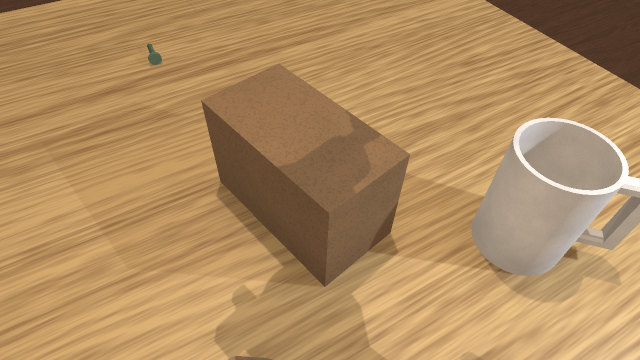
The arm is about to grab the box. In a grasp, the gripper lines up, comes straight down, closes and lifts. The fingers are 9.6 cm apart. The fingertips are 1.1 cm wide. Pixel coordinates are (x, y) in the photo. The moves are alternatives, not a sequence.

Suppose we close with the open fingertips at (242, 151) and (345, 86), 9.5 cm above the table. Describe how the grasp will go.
The fingers miss it, and close on air.

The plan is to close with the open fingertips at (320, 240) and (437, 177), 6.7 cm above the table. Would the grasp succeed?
No.

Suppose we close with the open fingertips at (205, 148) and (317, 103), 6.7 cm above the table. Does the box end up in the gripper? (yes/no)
yes

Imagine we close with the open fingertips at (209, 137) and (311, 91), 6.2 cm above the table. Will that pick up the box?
Yes.

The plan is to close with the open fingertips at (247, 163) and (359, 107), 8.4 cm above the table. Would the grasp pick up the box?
Yes

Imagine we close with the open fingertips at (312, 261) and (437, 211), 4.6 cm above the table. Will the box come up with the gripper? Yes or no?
No

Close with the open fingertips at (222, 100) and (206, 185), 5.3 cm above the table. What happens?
A finger catches its edge, and pushes it aside.

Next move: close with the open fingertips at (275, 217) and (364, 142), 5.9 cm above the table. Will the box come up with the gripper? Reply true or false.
true

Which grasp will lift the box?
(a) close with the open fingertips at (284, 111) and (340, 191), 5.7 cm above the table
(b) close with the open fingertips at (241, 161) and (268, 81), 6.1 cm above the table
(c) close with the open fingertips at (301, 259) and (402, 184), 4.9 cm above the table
(c)

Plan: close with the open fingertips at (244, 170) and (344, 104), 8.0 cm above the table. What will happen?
It's held firmly, and lifts cleanly.
